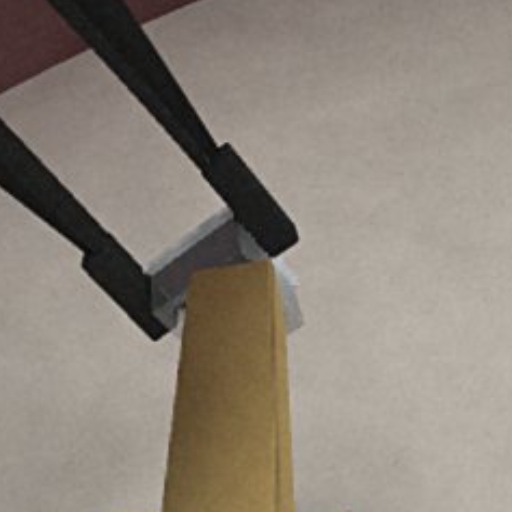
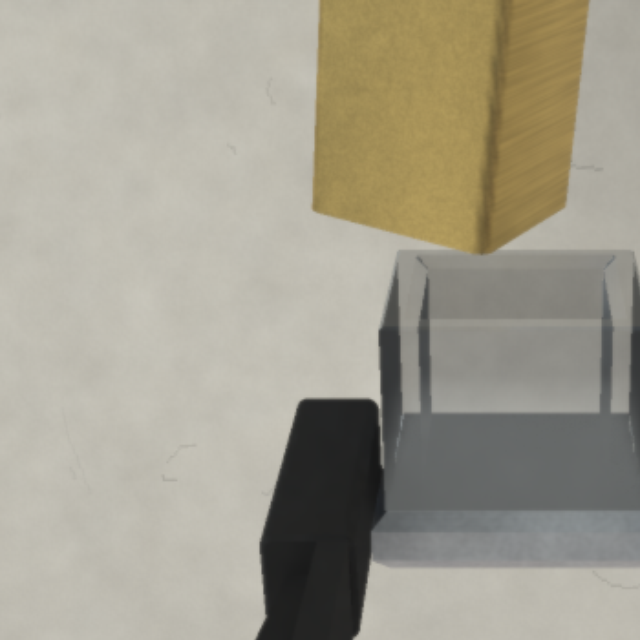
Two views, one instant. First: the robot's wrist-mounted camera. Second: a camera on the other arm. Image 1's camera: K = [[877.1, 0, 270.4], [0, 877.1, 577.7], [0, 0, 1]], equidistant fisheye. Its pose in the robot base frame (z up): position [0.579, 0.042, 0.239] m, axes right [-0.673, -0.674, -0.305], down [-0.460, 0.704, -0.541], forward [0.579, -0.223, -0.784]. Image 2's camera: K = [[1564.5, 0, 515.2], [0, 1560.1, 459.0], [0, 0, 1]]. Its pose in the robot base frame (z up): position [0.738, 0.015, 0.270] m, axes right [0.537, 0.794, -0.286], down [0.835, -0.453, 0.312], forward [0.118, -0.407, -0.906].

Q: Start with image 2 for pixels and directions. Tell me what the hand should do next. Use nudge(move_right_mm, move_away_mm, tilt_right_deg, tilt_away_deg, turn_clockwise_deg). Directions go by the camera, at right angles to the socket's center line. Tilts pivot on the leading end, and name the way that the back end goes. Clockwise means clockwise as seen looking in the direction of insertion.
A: nudge(7.7, 8.1, -5, 4, -26)
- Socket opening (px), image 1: (229, 318)
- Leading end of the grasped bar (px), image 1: (238, 301)
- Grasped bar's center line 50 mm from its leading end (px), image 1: (234, 429)
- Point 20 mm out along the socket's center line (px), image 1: (237, 360)
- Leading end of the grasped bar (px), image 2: (442, 207)
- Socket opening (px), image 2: (515, 284)
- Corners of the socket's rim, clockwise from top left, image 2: (427, 257), (603, 257), (613, 315), (417, 315)
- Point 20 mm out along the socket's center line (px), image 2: (515, 102)
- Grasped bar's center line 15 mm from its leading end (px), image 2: (453, 61)
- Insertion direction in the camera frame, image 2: [0.00, 0.91, 0.41]
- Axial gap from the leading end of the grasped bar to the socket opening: 11.0 mm
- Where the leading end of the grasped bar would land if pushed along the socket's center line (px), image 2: (444, 309)
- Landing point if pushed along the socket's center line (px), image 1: (234, 280)
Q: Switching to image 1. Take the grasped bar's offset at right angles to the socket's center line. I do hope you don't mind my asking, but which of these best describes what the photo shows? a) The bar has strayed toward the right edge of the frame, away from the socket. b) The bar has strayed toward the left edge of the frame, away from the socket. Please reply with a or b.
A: a
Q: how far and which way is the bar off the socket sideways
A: 2.8 mm right
